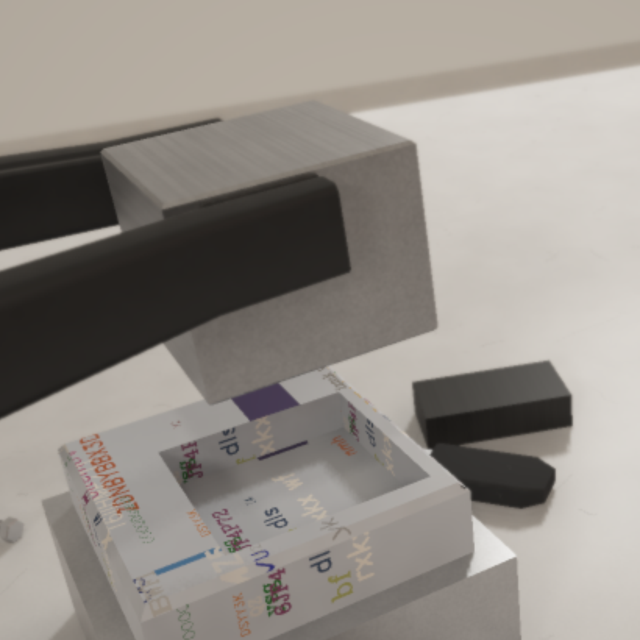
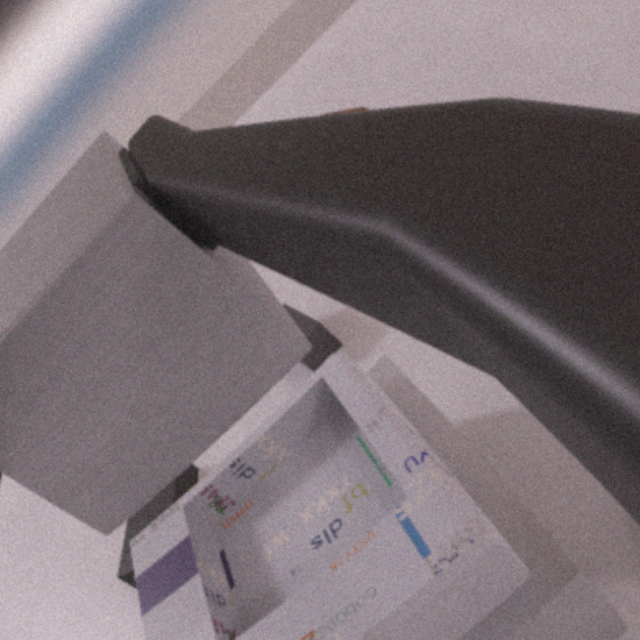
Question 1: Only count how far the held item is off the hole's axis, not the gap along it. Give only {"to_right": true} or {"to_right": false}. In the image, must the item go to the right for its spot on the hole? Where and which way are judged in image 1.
{"to_right": false}
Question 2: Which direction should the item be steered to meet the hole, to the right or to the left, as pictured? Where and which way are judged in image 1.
It should be steered to the left.
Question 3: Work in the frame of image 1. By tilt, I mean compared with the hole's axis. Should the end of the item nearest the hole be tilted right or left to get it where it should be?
left
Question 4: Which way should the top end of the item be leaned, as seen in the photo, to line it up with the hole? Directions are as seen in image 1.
Right
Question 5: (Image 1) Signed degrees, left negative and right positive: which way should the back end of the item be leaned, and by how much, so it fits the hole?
+2°
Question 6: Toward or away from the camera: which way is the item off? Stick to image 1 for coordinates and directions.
Toward the camera
